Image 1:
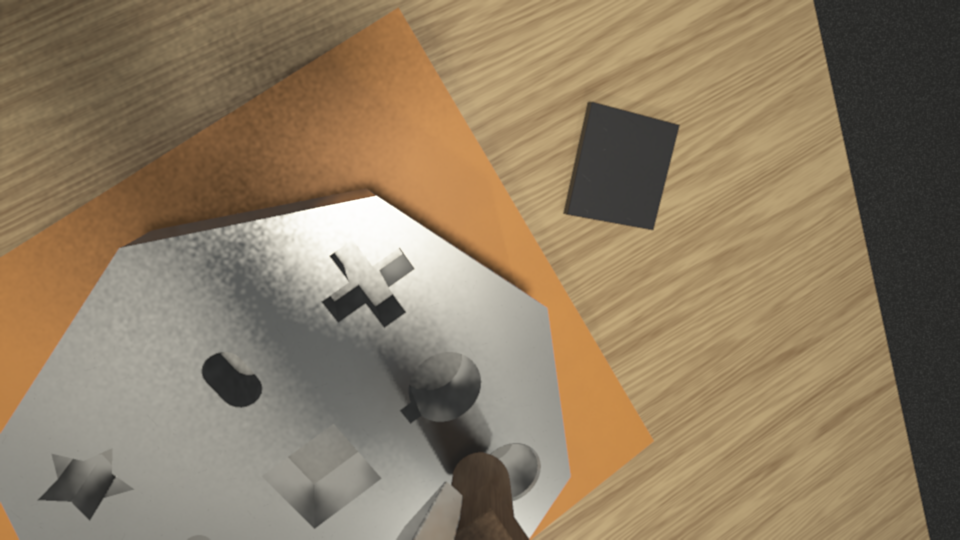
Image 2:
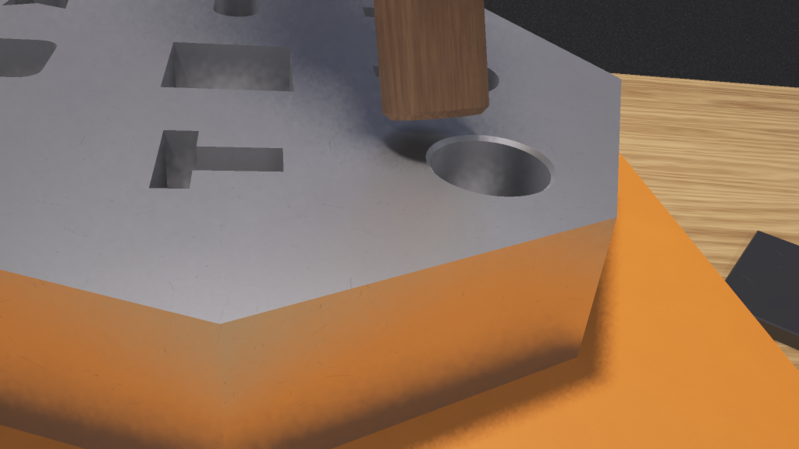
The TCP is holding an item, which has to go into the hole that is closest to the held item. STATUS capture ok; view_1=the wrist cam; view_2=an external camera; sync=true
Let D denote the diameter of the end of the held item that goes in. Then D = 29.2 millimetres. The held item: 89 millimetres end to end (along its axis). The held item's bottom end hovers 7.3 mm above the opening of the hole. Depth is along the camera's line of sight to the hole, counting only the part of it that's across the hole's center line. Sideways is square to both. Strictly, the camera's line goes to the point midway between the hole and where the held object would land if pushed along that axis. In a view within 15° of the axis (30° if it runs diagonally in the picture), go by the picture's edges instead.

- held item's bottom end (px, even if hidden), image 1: (480, 480)
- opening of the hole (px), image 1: (510, 473)
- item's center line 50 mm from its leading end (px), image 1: (479, 524)
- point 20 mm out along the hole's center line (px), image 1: (524, 496)
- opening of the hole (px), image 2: (491, 163)
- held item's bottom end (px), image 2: (436, 116)
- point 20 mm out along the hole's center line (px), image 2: (503, 93)
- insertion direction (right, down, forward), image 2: [-0.10, 0.85, 0.53]
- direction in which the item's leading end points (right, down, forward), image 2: [0.07, 0.98, 0.19]
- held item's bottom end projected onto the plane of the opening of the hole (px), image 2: (433, 140)
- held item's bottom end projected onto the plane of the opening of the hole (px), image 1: (476, 472)

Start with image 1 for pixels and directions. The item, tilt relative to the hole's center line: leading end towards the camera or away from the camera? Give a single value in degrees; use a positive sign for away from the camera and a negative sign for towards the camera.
21

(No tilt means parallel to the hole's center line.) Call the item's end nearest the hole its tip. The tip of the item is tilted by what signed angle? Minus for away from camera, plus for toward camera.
-21°

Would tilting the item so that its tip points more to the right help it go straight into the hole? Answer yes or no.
no

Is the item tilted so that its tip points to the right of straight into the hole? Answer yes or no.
yes

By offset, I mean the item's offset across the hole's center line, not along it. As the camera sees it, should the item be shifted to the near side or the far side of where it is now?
the far side

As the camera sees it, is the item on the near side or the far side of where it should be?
the near side

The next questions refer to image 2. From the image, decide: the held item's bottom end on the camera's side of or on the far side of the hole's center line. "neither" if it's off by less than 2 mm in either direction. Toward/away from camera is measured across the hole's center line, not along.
far side

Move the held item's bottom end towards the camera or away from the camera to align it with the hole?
towards
